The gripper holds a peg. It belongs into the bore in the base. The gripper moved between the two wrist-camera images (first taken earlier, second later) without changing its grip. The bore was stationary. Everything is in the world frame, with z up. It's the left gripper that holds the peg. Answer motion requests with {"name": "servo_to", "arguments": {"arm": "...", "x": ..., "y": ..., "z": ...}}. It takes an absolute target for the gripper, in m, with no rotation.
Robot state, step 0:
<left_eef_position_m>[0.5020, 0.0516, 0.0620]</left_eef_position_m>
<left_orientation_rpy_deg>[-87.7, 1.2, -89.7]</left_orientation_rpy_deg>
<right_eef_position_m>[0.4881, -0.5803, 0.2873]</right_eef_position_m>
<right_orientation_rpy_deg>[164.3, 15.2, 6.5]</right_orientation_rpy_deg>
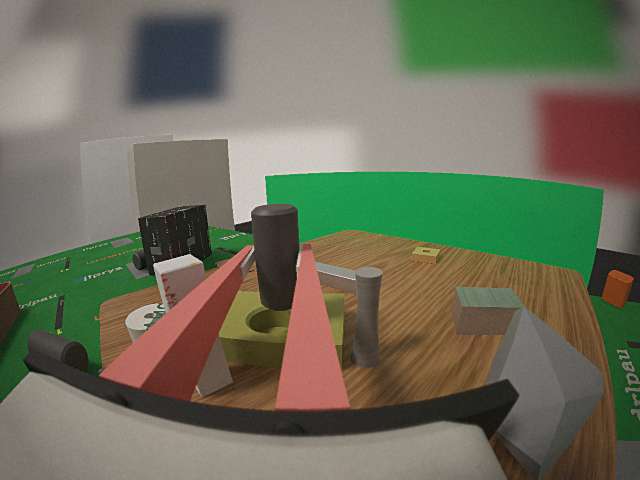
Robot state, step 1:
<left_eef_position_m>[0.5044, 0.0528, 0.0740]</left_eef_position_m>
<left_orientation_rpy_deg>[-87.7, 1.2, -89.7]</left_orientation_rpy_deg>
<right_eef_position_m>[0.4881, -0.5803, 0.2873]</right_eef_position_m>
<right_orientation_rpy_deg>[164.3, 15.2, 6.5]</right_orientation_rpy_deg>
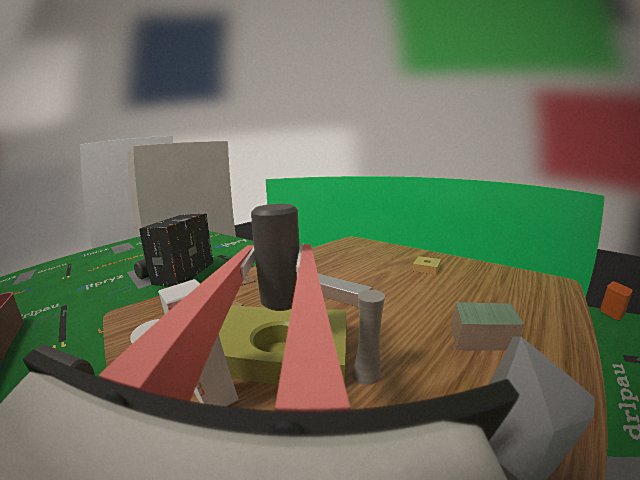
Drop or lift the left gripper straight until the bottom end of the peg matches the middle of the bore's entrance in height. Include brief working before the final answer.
Now at [0.5044, 0.0528, 0.0740]
Move by [0.0000, 0.0000, -0.0240]
x: 0.5044 + 0.0000 = 0.5044
y: 0.0528 + 0.0000 = 0.0528
z: 0.0740 - 0.0240 = 0.0500
Final answer: {"name": "servo_to", "arguments": {"arm": "left", "x": 0.5044, "y": 0.0528, "z": 0.0500}}
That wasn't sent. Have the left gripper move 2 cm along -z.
{"name": "servo_to", "arguments": {"arm": "left", "x": 0.5044, "y": 0.0528, "z": 0.0540}}
